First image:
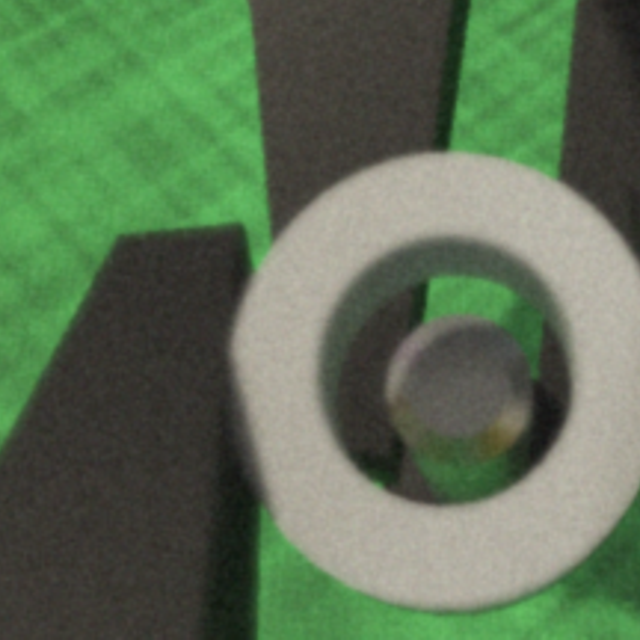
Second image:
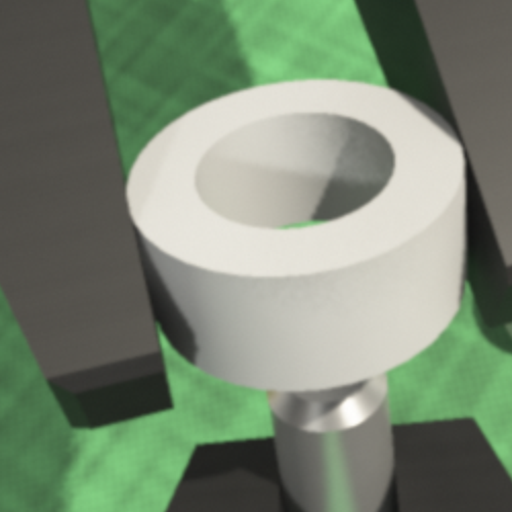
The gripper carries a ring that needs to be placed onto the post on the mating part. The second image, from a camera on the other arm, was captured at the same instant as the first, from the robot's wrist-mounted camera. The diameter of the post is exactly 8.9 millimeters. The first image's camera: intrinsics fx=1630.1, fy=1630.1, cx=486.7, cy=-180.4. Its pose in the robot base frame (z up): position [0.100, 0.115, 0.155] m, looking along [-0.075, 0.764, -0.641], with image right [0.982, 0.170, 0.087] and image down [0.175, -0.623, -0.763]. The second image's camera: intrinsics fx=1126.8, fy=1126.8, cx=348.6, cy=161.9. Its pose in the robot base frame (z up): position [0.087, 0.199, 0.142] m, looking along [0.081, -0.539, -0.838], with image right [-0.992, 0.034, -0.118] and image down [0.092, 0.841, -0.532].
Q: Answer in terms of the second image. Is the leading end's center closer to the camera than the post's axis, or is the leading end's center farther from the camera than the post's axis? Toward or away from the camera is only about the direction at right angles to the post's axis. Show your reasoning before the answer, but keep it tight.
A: Leading end at (309, 278), post at (325, 371)
Gap along the axis ≈ 7.3 mm
Pushed straight on, it lands at (319, 354)
Its miss has a component of 17.3 px farther from the camera
Scale that way ≈ 9.75 px/mm
Offset = 17.3 / 9.75 = 1.8 mm
Answer: Farther

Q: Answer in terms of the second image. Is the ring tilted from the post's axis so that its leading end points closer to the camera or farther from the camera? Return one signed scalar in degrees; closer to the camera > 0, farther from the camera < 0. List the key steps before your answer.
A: Leading end at (309, 278)
10 mm back along its center line: (294, 161)
If it were straight, that would be at (294, 161)
The difference has a component of 0.1 px farther from the camera
At about 8.69 px/mm, that's 0.1 / 8.69 = 0.0 mm
Its back end leans asin(0.0 / 10) = 0° that way
Answer: 0

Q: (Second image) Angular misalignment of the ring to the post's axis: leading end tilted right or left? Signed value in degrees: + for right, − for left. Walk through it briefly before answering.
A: Leading end at (309, 278)
10 mm back along its center line: (294, 161)
If it were straight, that would be at (294, 161)
The difference has a component of 0.5 px left
At about 15.43 px/mm, that's 0.5 / 15.43 = 0.0 mm
Its back end leans asin(0.0 / 10) = 0° that way
Answer: 0

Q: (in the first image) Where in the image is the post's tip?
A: (459, 384)

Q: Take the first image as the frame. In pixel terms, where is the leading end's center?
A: (455, 396)

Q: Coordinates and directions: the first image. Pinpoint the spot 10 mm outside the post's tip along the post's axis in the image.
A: (451, 354)

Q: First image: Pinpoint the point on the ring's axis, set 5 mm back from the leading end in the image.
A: (451, 381)

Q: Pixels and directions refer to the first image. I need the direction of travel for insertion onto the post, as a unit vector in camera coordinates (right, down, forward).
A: [0.03, 0.47, 0.88]

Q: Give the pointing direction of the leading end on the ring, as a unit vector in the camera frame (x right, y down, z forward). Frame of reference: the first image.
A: [0.02, 0.47, 0.88]

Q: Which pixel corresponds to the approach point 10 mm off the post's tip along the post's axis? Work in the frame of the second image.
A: (311, 265)

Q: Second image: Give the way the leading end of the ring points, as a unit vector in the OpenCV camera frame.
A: [0.08, 0.82, 0.57]

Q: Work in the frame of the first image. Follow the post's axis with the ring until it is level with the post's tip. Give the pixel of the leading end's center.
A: (460, 416)

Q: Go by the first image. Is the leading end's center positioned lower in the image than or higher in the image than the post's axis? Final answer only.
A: Lower

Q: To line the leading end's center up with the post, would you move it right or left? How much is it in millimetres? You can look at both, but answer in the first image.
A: 0.1 mm left
